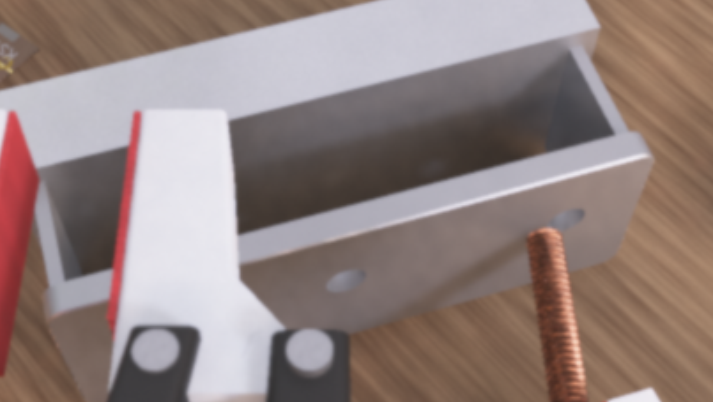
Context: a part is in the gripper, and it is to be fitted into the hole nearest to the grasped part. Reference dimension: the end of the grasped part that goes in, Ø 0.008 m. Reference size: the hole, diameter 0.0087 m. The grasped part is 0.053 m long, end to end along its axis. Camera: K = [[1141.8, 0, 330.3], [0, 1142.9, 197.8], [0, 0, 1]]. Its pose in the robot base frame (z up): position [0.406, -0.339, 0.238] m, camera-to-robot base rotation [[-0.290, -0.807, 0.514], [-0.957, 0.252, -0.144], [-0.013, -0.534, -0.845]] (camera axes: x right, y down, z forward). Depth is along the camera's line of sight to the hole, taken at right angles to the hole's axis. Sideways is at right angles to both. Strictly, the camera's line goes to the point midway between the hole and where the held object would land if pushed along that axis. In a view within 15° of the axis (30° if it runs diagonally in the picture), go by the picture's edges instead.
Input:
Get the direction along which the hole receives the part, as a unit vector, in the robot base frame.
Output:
[1.00, 0.00, 0.00]

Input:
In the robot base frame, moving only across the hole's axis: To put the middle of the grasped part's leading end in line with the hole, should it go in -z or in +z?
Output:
+z
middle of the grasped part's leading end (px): [543, 237]
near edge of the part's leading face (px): [540, 228]
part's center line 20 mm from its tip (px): [556, 318]
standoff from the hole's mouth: 1.1 mm

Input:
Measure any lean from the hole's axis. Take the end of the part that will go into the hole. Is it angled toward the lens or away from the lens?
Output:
Away from the lens

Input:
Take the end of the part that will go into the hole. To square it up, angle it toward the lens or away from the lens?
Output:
Toward the lens
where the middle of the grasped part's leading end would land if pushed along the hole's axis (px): [541, 232]

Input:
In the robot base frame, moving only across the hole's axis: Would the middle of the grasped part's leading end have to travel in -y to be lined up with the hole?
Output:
yes
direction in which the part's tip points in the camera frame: [-0.02, -0.82, 0.57]
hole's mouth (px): [566, 220]

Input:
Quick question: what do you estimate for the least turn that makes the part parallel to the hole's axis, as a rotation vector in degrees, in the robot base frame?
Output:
[0, -2, 15]
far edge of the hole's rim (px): [569, 228]
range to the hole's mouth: 25.2 cm

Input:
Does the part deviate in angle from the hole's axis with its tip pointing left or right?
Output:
right

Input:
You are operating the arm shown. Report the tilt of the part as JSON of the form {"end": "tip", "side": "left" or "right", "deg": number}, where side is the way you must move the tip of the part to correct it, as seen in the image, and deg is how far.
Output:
{"end": "tip", "side": "left", "deg": 14}
